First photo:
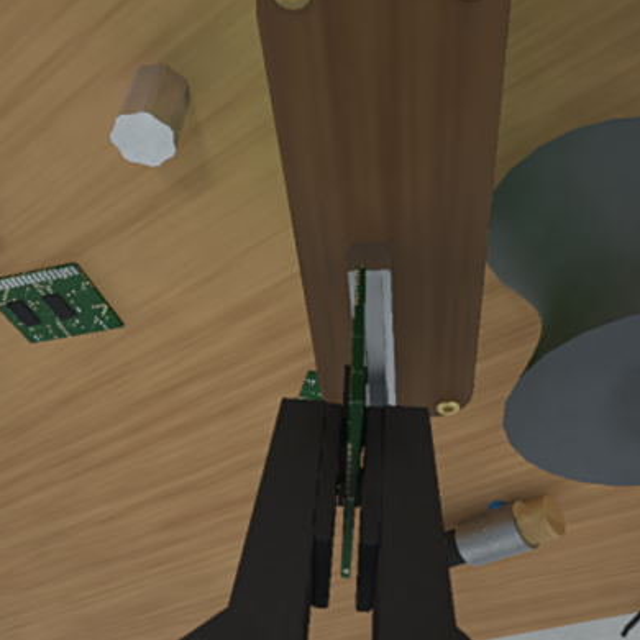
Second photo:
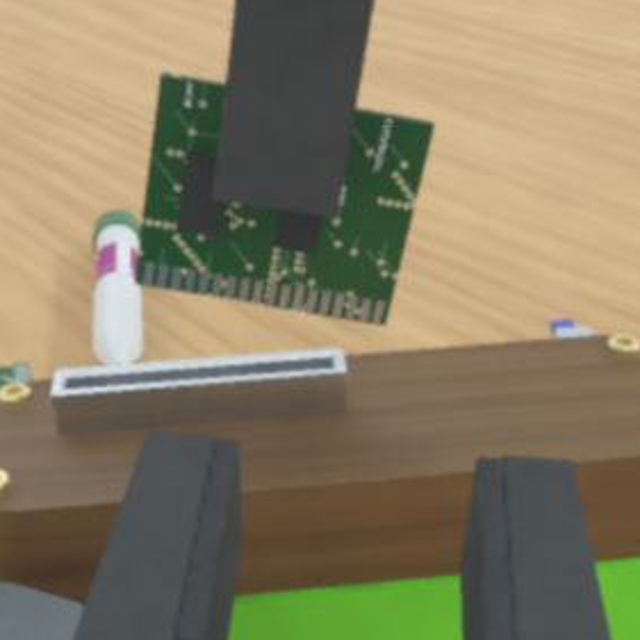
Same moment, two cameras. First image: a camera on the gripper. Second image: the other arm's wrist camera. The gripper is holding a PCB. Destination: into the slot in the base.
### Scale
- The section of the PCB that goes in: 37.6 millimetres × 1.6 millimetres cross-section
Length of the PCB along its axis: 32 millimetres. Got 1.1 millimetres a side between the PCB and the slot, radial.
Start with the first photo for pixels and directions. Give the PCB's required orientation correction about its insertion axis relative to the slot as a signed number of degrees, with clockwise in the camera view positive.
-6°
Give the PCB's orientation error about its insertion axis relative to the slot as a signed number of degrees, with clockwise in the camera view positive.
6°
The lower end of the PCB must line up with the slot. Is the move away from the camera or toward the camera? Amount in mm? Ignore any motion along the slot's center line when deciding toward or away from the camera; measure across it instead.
away, 9.5 mm
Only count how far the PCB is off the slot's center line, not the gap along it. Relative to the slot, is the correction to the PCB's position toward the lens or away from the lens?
Away from the lens
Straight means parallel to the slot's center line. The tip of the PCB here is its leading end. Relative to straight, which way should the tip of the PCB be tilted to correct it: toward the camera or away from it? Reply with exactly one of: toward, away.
toward
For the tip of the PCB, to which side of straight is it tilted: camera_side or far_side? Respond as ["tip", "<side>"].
["tip", "far_side"]
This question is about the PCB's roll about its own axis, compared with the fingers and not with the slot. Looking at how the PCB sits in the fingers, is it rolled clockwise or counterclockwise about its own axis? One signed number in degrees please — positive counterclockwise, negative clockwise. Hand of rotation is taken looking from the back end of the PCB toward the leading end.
0
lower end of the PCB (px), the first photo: x=355, y=355
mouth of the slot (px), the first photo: x=374, y=349
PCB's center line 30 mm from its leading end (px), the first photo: x=350, y=489
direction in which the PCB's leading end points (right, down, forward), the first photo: [0.05, -0.59, 0.81]
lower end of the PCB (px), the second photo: x=261, y=303
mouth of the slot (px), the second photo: x=200, y=370
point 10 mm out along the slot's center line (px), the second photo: x=194, y=311
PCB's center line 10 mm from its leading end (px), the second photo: x=272, y=242
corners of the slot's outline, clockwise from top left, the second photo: x=66, y=375, x=331, y=354, x=334, y=366, x=63, y=388
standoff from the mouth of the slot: 9.1 mm
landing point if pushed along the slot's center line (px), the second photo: x=264, y=356
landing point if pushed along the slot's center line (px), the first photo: x=356, y=316
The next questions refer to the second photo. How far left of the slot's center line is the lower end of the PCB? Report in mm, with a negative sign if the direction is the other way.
-9.8
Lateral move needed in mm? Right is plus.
-9.8 mm
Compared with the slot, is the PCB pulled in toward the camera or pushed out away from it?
Pushed out
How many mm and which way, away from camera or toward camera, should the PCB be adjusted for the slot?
2.8 mm toward the camera.
